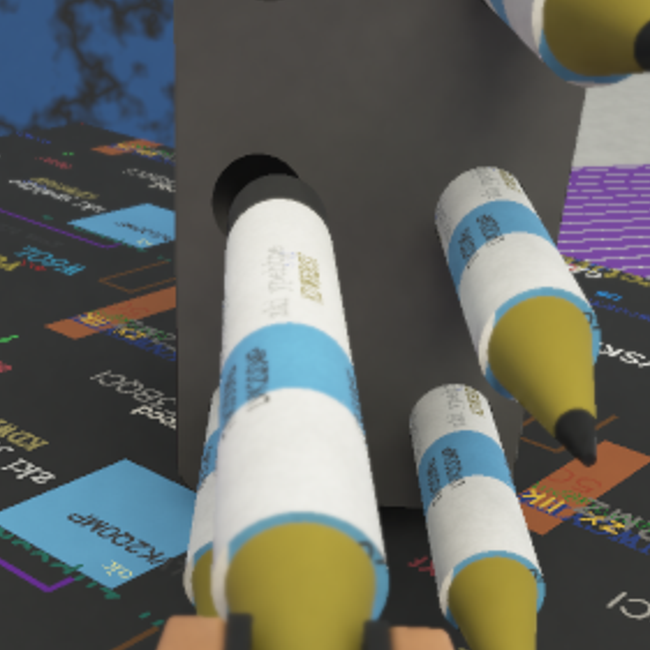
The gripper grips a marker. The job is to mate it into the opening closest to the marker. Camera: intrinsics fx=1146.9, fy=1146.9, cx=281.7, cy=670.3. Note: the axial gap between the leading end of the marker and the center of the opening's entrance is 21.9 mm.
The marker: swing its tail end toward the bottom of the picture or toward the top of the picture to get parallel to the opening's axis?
Up
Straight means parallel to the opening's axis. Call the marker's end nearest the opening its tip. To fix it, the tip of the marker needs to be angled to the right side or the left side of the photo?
It needs to be angled to the right side.
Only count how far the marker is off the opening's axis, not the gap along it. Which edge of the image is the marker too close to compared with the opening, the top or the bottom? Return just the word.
top
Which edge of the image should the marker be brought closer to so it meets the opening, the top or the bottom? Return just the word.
bottom
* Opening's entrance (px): (259, 204)
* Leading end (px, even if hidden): (277, 225)
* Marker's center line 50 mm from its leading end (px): (285, 354)
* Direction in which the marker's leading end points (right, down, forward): [-0.02, -0.63, 0.78]
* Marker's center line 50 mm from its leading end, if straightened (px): (269, 340)
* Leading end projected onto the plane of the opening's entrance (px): (280, 189)
